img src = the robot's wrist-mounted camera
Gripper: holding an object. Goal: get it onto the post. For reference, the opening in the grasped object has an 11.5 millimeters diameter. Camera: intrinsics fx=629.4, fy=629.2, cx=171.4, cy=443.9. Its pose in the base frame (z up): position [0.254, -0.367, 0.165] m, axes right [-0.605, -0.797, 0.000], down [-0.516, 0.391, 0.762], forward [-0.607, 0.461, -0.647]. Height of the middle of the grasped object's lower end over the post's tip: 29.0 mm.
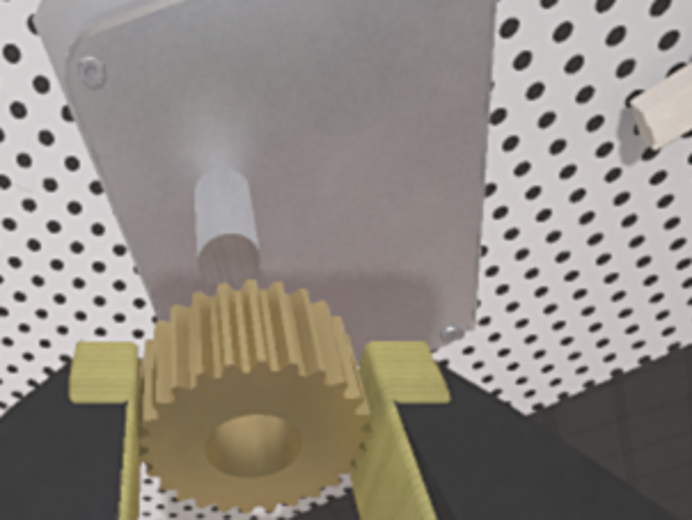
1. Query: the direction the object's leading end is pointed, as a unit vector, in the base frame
[0.00, 0.00, -1.00]
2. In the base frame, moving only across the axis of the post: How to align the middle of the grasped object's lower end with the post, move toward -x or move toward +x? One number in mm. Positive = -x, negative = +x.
+2.3
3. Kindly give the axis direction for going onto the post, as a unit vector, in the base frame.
[0.00, 0.00, -1.00]
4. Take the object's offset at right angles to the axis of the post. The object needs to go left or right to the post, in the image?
Left
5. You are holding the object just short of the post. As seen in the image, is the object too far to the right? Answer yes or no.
Yes
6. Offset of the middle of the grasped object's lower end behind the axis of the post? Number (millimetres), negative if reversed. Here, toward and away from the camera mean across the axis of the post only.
-2.9
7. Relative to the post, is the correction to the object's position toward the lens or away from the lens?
Away from the lens
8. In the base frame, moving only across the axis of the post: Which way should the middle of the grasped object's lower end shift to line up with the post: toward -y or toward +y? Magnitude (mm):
+y, 1.9 mm
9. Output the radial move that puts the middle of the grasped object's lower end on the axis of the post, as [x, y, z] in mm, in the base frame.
[-2.3, 1.9, 0.0]
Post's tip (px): (228, 261)
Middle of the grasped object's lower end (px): (244, 367)
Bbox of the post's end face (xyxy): [197, 233, 260, 287]
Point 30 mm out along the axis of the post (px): (241, 388)
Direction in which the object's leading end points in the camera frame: [0.00, -0.76, 0.65]
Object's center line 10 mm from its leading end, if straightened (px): (250, 423)
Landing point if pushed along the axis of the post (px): (231, 245)
